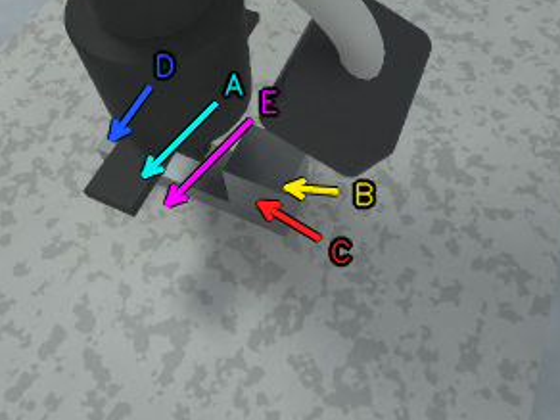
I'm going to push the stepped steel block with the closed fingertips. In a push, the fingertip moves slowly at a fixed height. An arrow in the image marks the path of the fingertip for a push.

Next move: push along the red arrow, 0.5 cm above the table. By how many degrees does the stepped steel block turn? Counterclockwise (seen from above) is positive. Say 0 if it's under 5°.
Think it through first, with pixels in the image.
The push goes from [318, 237] to [260, 203].
In the image, it goes mostly left.
The center of mass is at [225, 172]. Projected to the push's height, it's at [227, 183].
The push's line passes through the center of mass.
Pushing left, through the center of mass, slides it with almost no turn.
Answer: 0
